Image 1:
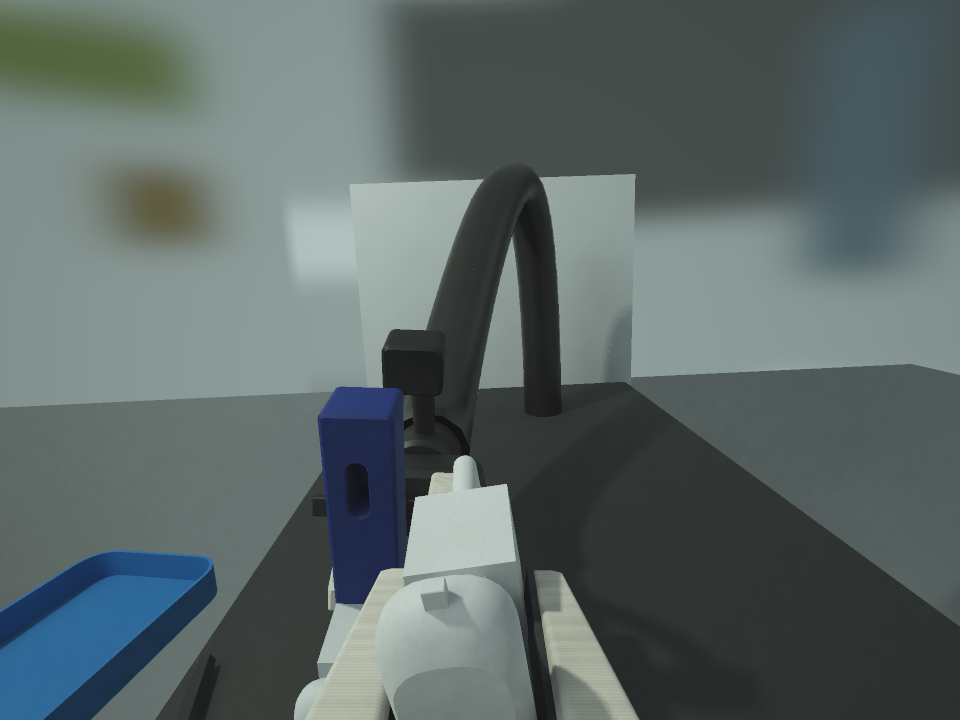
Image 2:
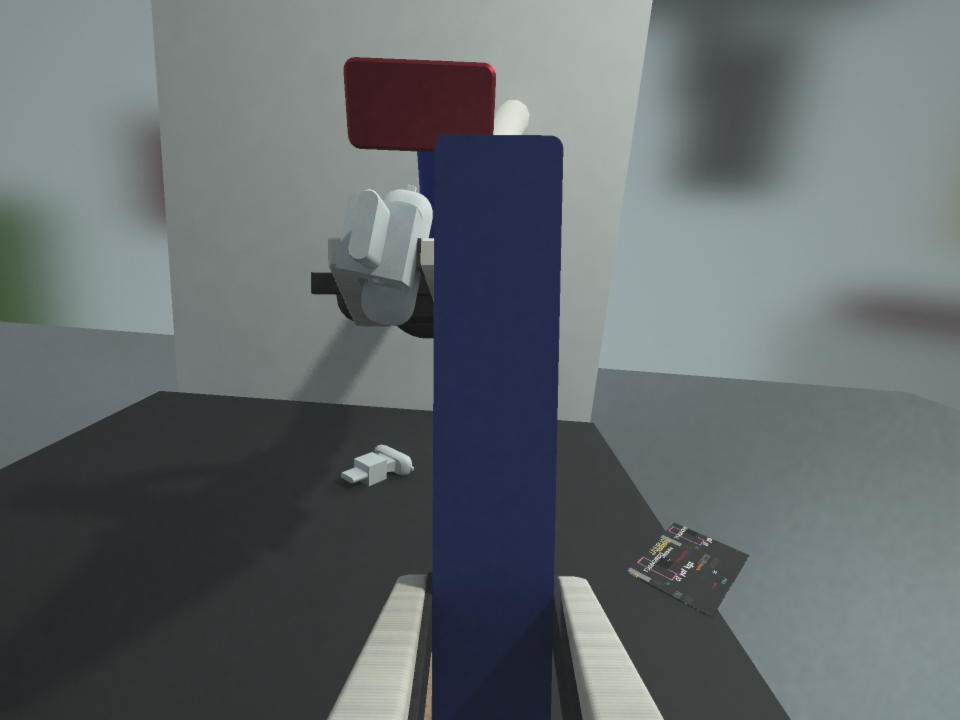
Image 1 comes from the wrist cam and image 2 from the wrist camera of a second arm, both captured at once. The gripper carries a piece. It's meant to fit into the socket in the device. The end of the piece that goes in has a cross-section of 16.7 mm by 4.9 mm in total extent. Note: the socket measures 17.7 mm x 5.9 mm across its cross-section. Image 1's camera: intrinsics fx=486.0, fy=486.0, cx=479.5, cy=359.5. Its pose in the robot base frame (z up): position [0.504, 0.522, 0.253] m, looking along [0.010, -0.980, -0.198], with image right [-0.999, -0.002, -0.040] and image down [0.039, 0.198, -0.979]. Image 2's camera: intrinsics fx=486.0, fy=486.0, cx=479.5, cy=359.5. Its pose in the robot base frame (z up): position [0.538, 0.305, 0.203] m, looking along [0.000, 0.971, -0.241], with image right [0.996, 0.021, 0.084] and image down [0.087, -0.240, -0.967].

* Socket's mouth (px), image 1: (357, 491)
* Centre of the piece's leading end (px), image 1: (469, 485)
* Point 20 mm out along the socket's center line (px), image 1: (338, 544)
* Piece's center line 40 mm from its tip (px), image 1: (469, 652)
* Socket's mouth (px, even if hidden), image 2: (497, 296)
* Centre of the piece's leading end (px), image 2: (363, 224)
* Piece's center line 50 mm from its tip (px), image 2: (397, 259)
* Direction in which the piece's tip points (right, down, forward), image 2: [0.01, 0.05, -1.00]
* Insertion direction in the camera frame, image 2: [-0.01, 0.06, -1.00]
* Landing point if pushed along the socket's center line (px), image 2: (338, 202)
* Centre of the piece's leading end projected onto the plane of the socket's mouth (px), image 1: (470, 439)
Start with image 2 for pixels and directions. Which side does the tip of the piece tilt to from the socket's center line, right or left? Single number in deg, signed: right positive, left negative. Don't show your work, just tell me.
1
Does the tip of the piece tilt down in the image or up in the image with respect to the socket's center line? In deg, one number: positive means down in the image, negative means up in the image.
-1
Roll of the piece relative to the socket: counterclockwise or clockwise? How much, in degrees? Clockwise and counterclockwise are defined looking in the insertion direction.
Counterclockwise, 11°
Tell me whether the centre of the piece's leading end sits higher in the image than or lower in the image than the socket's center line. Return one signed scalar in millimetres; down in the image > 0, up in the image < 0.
-17.6
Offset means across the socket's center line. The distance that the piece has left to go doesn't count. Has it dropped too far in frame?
No
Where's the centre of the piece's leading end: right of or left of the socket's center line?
Left
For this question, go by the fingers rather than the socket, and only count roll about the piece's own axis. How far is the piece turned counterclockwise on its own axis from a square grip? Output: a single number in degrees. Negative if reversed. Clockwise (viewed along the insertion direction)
11
